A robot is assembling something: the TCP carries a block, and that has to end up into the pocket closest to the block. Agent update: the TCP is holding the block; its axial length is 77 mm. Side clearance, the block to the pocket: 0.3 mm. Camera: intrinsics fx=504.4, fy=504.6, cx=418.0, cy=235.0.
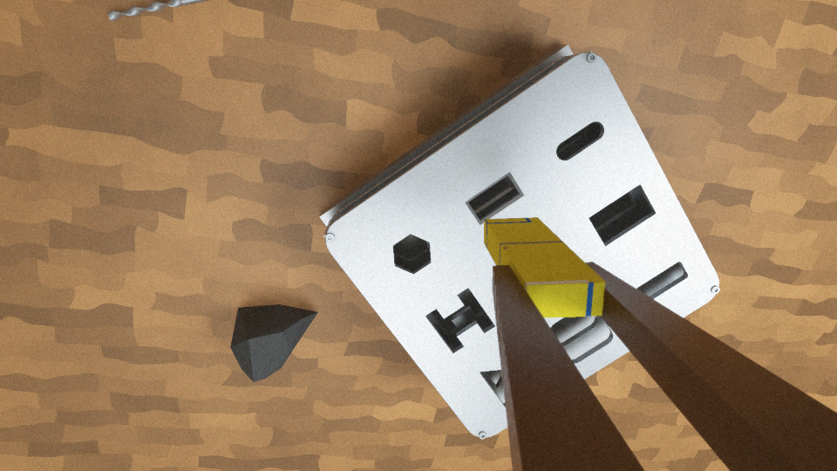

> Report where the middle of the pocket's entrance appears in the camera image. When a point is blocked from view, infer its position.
(494, 198)

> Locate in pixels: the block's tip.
(510, 230)

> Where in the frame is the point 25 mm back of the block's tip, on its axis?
(523, 247)

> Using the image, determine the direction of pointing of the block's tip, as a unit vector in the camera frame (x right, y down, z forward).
[-0.05, -0.29, 0.96]

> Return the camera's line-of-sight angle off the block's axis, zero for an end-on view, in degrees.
21

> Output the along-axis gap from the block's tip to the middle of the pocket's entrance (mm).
37.1

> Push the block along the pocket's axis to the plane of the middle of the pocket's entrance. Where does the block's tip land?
(492, 211)

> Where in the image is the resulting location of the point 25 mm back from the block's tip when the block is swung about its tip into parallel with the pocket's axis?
(526, 246)

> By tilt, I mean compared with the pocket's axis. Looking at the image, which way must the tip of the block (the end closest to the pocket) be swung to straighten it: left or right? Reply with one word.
left

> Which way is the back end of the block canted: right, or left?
It's canted left.

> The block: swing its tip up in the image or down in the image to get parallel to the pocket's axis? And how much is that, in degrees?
1 degree down

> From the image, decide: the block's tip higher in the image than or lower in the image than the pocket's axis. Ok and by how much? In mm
7.0 mm lower

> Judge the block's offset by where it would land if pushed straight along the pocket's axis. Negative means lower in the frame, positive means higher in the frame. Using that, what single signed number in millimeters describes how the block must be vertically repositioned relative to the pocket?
+7.0 mm

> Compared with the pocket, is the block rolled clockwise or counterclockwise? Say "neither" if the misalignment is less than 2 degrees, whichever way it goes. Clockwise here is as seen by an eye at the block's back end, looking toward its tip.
clockwise

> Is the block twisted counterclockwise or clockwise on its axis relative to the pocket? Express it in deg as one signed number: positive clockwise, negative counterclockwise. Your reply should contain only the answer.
+33
